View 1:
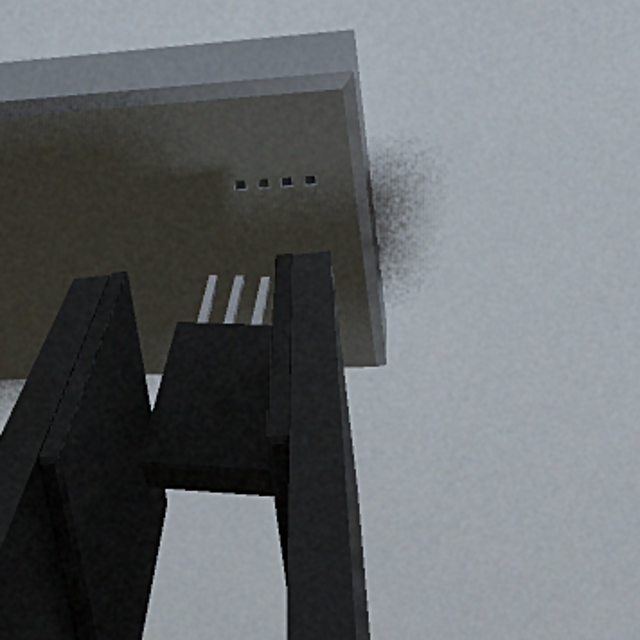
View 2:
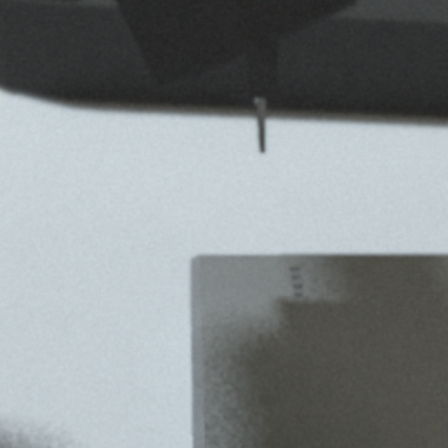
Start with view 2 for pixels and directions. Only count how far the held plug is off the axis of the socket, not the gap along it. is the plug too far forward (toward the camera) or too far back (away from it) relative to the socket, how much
too far forward, 1 mm
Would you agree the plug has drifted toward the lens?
Yes
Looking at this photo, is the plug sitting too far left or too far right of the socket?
It's sitting too far left.
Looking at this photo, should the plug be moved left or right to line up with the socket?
It should be moved right.
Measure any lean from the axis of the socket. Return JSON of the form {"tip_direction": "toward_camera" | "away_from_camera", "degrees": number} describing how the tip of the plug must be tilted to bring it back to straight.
{"tip_direction": "toward_camera", "degrees": 5}
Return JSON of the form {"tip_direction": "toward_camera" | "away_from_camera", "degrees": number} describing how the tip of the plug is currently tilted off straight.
{"tip_direction": "away_from_camera", "degrees": 5}
